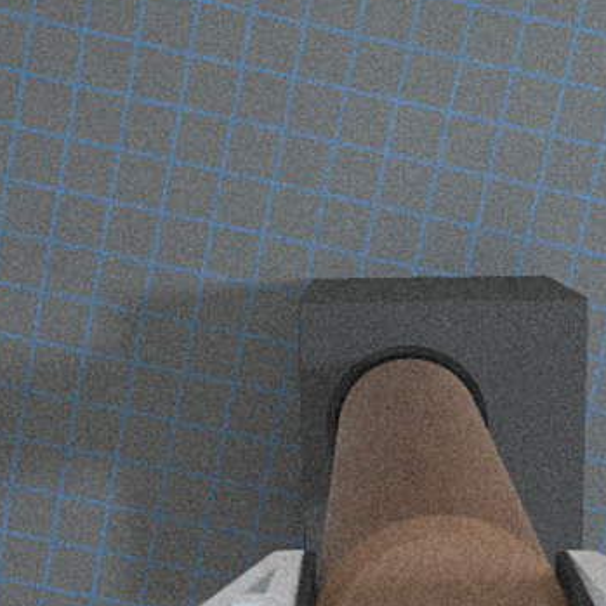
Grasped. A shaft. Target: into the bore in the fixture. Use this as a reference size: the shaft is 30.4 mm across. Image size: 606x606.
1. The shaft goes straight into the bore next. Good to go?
Yes. It's lined up and straight, so slide it straight in.

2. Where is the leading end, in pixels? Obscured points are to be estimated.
(408, 425)

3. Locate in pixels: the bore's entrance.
(407, 425)

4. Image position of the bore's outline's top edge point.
(407, 354)

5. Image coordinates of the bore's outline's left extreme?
(335, 425)

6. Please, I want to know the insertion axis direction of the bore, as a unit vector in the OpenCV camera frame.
[0.00, -0.18, 0.98]

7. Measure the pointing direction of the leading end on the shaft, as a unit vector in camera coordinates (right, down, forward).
[0.00, -0.18, 0.98]

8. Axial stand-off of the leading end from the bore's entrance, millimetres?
Hard to tell from nearly end-on: roughly 0 to 7 mm. A side view would settle it.

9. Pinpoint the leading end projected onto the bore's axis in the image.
(407, 426)

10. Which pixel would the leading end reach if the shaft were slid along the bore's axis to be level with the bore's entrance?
(408, 424)
